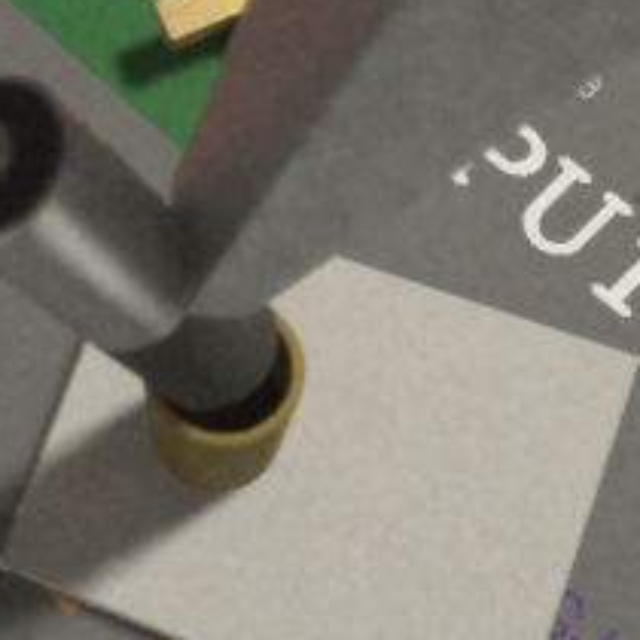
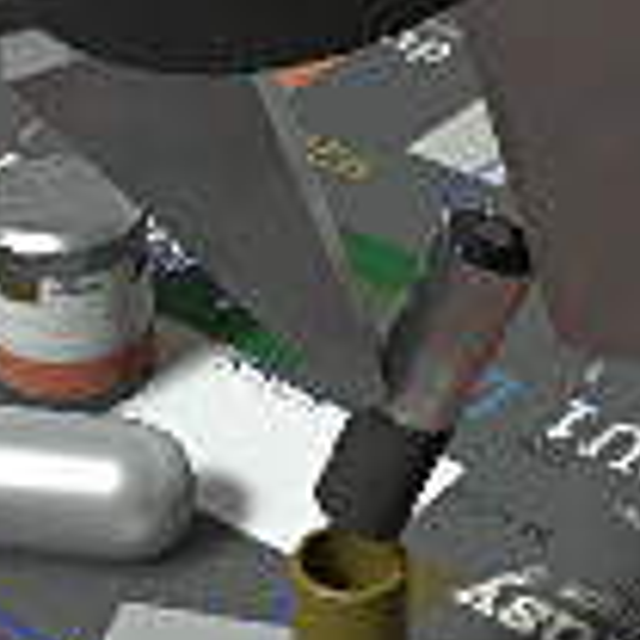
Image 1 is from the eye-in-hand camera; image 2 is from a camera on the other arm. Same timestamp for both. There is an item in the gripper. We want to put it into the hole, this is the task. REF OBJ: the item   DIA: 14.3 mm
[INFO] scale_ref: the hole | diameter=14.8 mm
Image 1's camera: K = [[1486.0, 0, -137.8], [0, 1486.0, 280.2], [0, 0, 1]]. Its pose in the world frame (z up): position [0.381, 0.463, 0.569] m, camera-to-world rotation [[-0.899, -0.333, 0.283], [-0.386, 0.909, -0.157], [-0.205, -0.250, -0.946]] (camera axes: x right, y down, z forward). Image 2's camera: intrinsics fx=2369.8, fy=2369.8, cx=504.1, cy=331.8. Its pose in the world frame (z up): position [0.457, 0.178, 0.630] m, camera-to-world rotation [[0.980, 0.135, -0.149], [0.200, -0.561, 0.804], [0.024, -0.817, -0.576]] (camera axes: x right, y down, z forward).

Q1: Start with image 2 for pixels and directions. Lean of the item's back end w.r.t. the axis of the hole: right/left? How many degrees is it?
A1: 20.9° right
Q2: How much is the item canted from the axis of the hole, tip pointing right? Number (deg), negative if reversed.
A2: -20.9
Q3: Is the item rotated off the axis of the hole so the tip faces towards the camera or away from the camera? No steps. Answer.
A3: Away
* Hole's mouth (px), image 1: (222, 367)
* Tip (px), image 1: (210, 343)
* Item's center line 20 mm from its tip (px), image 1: (136, 281)
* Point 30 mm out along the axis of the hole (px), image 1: (230, 302)
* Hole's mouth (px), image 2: (350, 557)
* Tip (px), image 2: (359, 505)
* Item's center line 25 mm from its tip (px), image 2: (423, 379)
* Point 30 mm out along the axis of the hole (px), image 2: (347, 391)
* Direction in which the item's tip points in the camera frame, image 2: [-0.38, 0.73, 0.56]
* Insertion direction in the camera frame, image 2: [-0.02, 0.82, 0.58]
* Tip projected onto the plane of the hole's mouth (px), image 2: (360, 558)
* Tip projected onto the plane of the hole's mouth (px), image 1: (209, 362)
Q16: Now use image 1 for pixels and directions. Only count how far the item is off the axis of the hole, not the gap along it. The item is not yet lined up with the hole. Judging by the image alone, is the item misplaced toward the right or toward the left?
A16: Toward the left
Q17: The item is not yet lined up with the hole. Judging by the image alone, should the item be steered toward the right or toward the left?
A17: Toward the right
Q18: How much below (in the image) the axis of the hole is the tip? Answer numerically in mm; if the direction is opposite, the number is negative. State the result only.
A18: -0.6
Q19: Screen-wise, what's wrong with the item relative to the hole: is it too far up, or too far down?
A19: It's too far up on the screen.
